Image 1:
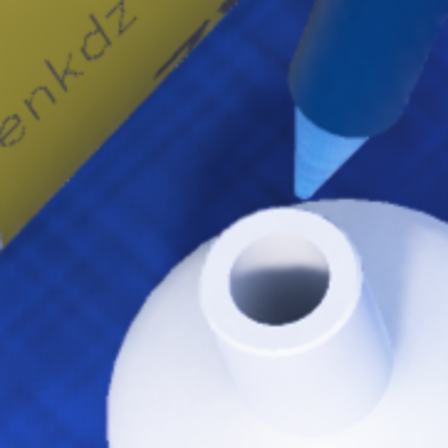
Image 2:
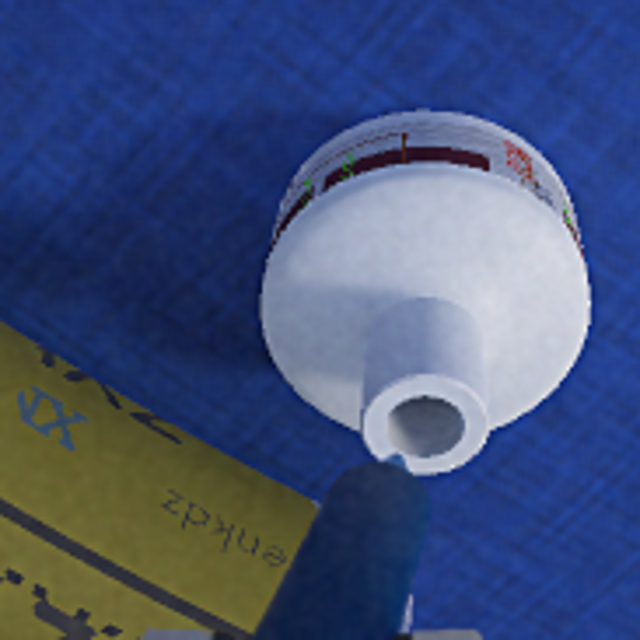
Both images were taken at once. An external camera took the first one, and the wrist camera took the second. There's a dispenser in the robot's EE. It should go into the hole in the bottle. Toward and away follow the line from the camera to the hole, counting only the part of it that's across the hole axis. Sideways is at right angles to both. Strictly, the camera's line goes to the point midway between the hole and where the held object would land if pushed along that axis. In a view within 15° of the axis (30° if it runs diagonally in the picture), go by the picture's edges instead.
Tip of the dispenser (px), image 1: (303, 190)
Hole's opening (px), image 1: (279, 279)
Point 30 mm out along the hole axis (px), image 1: (214, 123)
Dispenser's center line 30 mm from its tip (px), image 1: (377, 16)
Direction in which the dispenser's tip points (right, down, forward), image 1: [-0.34, 0.41, 0.84]
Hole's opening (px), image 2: (424, 427)
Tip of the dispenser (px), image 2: (396, 460)
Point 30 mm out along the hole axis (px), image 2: (423, 589)
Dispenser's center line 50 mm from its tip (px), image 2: (335, 619)
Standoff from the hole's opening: 12 mm
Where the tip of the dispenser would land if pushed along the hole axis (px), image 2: (398, 400)
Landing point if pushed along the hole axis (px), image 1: (326, 251)
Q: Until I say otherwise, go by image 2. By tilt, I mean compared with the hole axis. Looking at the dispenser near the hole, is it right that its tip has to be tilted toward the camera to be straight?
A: Yes
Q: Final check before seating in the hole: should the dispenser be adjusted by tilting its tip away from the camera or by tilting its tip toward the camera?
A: It should be adjusted by tilting its tip 20° toward the camera.
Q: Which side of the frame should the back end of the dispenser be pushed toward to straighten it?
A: Right
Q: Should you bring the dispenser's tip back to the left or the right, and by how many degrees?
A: The left, 4°
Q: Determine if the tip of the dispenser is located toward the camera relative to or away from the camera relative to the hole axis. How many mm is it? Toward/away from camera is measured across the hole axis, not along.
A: Toward, 4 mm
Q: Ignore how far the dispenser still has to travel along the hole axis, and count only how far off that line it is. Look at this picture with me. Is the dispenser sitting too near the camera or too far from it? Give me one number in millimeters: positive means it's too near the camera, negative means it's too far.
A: +4 mm
